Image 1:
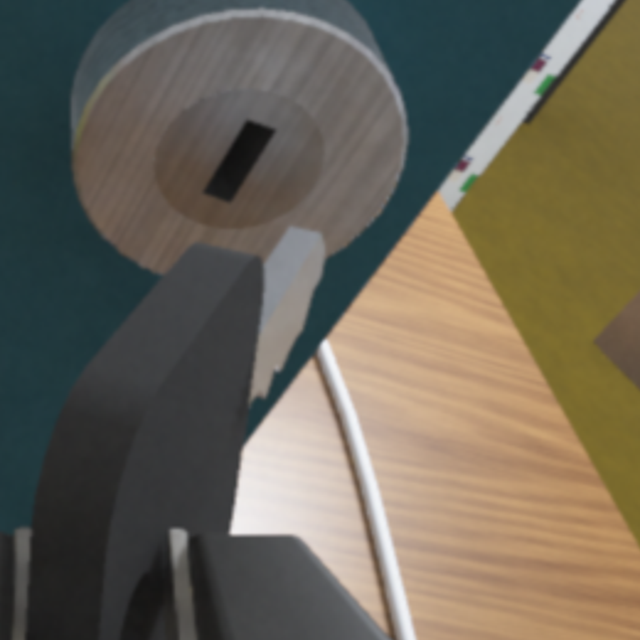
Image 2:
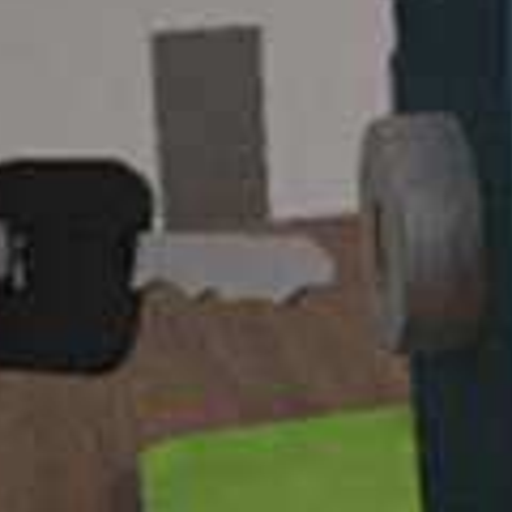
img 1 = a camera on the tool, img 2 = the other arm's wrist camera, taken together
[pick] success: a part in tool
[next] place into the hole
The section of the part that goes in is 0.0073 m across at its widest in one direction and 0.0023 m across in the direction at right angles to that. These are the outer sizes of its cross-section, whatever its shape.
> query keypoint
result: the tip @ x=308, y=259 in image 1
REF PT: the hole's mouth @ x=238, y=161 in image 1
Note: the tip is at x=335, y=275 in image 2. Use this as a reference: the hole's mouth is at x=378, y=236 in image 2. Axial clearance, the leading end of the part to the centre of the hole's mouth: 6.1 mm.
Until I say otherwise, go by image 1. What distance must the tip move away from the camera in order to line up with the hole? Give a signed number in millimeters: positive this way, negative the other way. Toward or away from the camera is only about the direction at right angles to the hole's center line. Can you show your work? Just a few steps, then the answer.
Image 1: tip at x=308, y=259, hole at x=238, y=161
Image 2: tip at x=335, y=275, hole at x=378, y=236
Let g be the gap along the axis, d the offset away from image 1's camera, and s the offset to the right in image 1
s ≈ 3.3 mm
In image 1 it looks 8.5 mm out along the axis: 0.58 g + 0.82 d - 0.03 s = 8.5
In image 2 it looks 4.9 mm out along the axis: 0.98 g - 0.09 d - 0.15 s = 4.9
Solving: g = 6.1 mm, d = 6.2 mm
So: -6.2
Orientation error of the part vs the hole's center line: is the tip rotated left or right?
Right
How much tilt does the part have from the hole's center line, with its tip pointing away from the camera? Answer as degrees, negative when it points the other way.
21
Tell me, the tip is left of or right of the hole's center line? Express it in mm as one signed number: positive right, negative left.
3.3
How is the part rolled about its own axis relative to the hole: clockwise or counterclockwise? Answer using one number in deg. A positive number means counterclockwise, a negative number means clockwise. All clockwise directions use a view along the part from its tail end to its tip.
23
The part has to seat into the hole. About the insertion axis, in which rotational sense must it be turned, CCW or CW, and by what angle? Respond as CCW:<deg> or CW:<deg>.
CW:23
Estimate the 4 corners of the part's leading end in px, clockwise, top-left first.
x=295, y=243, x=325, y=249, x=321, y=275, x=291, y=268
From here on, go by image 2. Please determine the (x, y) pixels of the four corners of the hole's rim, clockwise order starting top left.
x=374, y=200, x=379, y=203, x=383, y=273, x=378, y=269
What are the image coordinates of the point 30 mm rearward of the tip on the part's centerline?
x=86, y=266
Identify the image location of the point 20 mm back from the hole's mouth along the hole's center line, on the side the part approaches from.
x=197, y=254
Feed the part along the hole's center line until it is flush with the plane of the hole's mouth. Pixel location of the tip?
x=392, y=270
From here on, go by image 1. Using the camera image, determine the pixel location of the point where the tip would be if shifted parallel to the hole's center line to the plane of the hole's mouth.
x=295, y=212
